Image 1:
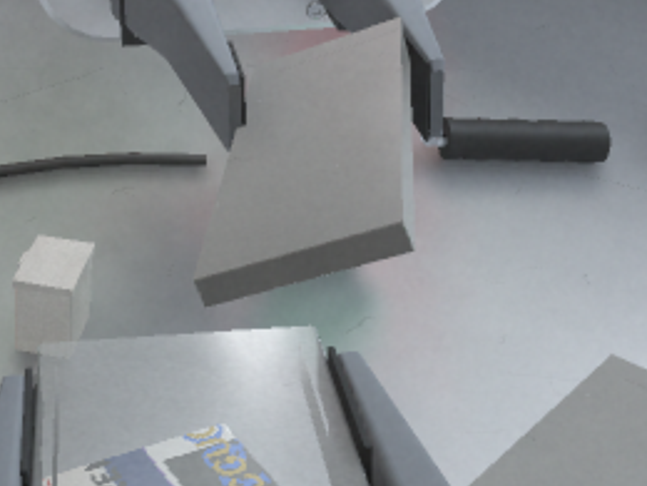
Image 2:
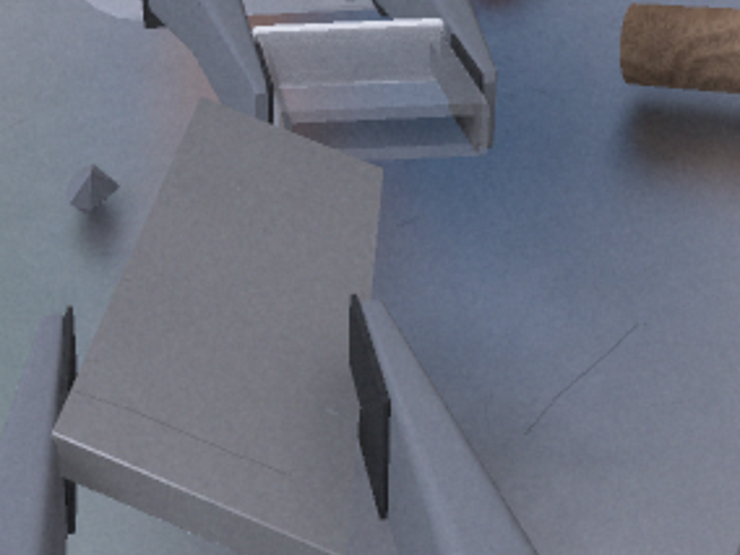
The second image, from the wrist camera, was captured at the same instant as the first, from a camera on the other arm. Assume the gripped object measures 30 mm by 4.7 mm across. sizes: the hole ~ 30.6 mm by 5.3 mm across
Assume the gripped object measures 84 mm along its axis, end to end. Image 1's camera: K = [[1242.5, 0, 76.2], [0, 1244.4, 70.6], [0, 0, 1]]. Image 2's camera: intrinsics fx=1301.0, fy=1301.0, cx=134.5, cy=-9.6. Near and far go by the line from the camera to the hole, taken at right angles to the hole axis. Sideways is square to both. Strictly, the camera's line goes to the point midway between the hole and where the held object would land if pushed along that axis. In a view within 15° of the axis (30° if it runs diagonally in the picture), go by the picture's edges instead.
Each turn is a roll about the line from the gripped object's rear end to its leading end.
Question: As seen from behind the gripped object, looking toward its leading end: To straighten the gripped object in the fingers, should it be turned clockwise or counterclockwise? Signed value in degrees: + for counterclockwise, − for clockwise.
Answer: 21
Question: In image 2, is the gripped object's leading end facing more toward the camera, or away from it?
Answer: Away
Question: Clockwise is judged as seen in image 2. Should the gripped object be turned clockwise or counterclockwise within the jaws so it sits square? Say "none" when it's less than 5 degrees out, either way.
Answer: Counterclockwise
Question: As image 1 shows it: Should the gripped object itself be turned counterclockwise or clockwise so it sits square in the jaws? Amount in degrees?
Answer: Clockwise, 21 degrees
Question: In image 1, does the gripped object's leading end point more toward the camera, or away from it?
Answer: Toward
